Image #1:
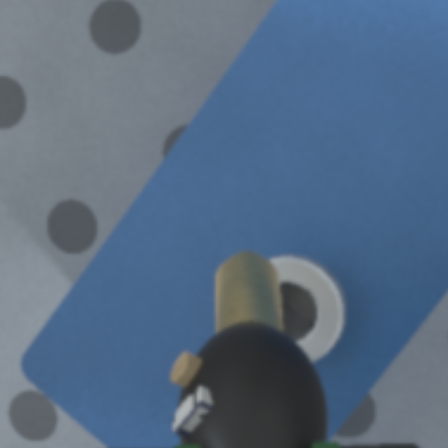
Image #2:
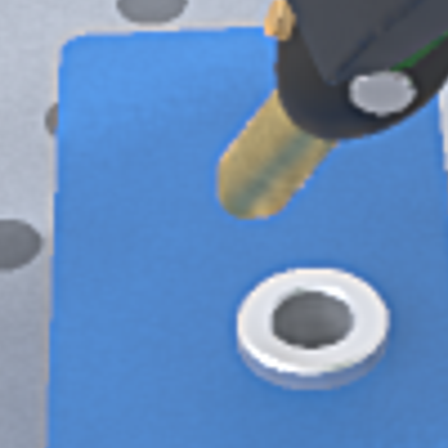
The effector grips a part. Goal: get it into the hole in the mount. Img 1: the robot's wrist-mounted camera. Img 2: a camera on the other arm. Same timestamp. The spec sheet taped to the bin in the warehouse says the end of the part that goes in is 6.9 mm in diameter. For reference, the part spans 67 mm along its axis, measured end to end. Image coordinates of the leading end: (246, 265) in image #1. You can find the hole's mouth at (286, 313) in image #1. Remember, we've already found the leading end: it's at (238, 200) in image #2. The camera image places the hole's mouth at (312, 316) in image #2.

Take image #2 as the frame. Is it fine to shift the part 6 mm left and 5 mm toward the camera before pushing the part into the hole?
Not yet. That move goes the wrong way. Tilt the part's back end 28 degrees left and 14 degrees away from the camera, pivoting on its leading end. Move the part 6 mm right and 5 mm toward the camera. Then slide it straight in.
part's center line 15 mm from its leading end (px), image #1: (250, 348)
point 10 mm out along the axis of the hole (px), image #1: (265, 328)
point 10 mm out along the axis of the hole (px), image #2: (308, 232)
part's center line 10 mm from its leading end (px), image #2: (289, 137)
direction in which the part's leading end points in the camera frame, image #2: [-0.46, 0.45, 0.77]
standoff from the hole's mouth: 10 mm
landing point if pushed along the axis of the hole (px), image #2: (244, 285)
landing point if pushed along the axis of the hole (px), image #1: (269, 253)
